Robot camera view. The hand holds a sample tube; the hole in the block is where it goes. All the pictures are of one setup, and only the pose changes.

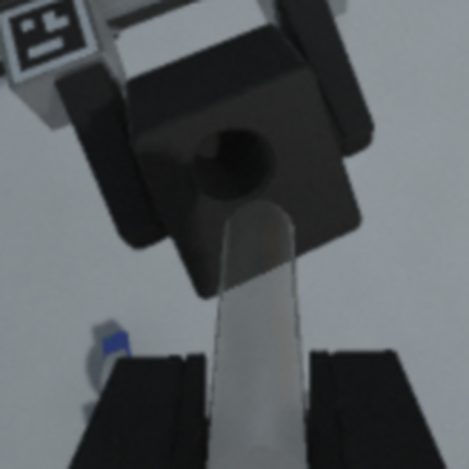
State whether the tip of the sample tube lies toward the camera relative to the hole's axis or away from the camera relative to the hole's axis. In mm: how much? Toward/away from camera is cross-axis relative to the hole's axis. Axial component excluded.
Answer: Toward, 2.0 mm
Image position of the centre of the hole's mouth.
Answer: (232, 168)
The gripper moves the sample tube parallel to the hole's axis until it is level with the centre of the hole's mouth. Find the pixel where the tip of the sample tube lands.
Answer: (231, 157)

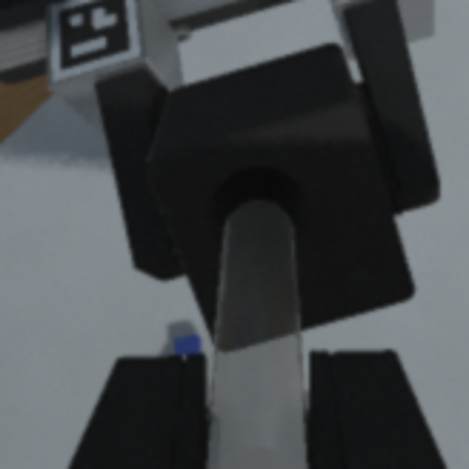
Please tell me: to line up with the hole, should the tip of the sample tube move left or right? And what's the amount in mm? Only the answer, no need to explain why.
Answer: 0.0 mm
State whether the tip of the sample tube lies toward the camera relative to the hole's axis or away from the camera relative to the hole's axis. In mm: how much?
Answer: 0.0 mm
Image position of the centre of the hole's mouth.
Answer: (258, 210)
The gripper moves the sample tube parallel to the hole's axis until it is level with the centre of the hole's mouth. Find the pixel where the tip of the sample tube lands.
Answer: (258, 210)

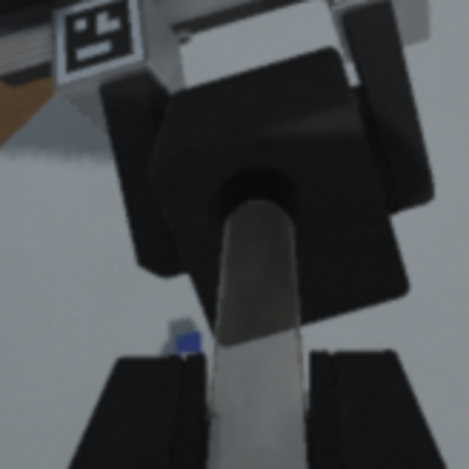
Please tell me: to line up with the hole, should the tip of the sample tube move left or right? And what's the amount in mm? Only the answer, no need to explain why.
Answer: Left, 0.1 mm
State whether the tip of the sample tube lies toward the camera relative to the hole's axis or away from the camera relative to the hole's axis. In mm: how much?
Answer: Toward, 1.8 mm
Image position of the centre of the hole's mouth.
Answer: (258, 210)
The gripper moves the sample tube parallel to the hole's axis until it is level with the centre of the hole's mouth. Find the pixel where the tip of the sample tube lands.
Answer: (258, 199)

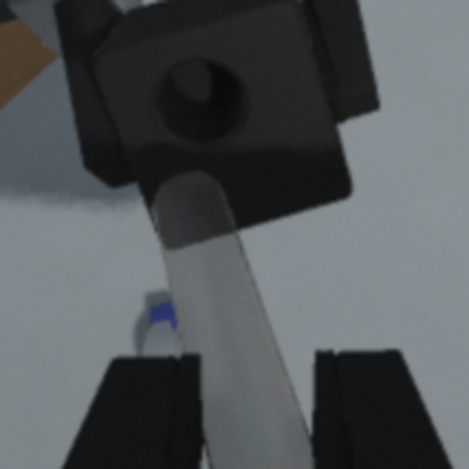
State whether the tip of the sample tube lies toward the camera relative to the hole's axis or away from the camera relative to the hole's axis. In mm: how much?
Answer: Away, 6.7 mm
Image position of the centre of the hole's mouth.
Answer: (200, 105)
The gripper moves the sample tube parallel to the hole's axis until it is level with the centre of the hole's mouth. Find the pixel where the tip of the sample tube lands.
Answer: (196, 148)
